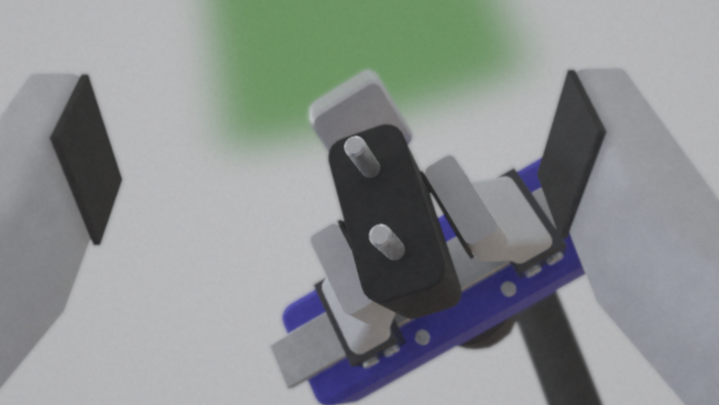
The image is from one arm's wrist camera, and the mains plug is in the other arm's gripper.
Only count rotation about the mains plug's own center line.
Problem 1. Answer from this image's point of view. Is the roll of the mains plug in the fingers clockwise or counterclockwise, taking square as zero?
Clockwise

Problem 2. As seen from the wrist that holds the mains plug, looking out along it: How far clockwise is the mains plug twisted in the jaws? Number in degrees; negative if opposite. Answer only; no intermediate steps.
-12

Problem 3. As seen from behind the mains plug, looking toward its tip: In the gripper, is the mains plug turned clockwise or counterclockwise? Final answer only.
Counterclockwise
